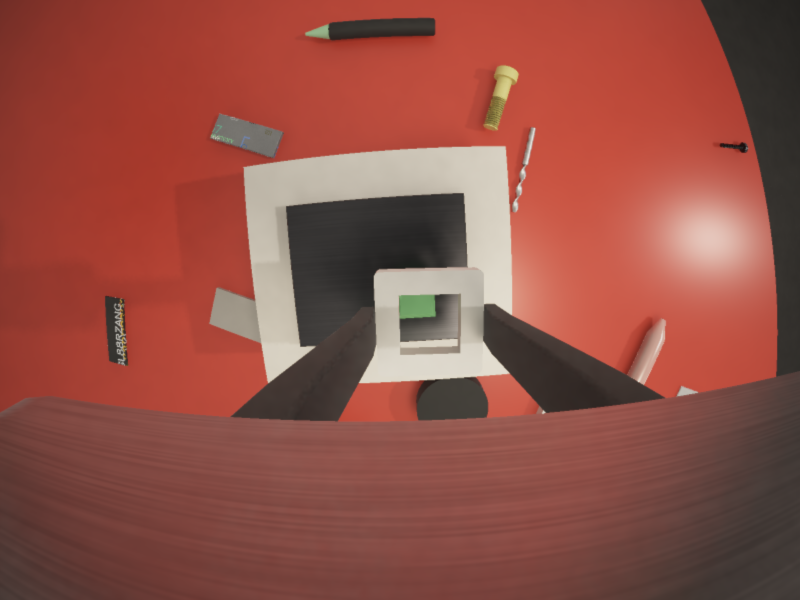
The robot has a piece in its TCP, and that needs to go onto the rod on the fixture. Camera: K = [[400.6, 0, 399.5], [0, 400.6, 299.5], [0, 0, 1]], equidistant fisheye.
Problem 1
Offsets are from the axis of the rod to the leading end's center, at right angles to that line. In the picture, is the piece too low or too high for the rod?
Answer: It's too low in the picture.

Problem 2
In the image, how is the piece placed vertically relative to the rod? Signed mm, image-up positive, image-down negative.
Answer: -6.7 mm

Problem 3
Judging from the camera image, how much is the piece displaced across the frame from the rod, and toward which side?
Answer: 5.6 mm toward the right

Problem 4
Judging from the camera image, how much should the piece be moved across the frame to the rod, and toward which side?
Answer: 5.6 mm toward the left

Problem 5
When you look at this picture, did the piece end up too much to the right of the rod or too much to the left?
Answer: right

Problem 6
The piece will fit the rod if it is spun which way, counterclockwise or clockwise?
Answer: counterclockwise

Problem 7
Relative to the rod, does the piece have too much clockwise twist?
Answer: Yes.

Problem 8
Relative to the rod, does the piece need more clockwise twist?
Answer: No.
